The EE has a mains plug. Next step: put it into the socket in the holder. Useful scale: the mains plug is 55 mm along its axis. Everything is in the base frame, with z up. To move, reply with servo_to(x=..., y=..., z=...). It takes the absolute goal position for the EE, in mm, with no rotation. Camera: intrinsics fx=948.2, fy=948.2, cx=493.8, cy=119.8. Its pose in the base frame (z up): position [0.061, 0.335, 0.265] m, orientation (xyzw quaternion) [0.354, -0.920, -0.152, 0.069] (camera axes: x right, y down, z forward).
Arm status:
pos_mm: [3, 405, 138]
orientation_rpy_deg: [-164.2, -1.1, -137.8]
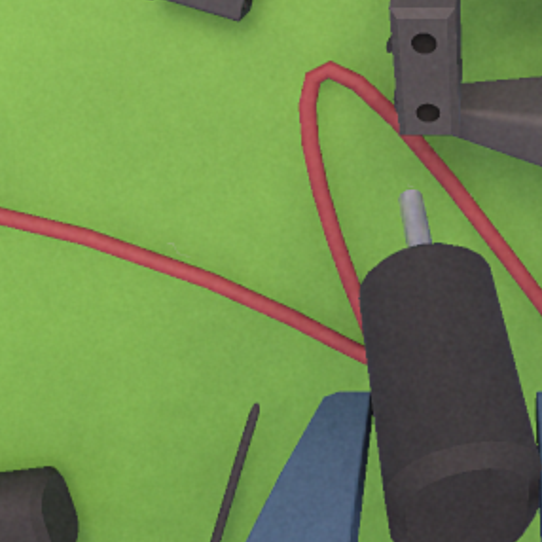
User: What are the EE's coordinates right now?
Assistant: [3, 405, 138]

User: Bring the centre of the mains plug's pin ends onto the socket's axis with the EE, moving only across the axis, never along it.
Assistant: servo_to(x=4, y=404, z=139)

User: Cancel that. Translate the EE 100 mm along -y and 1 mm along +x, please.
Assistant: servo_to(x=4, y=305, z=138)
